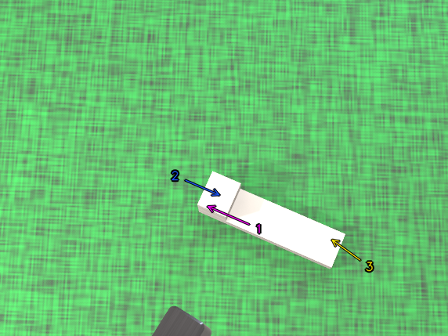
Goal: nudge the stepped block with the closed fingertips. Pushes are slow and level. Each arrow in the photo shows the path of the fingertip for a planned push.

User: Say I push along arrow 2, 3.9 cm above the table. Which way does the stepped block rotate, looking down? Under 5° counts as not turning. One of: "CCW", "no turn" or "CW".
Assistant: no turn
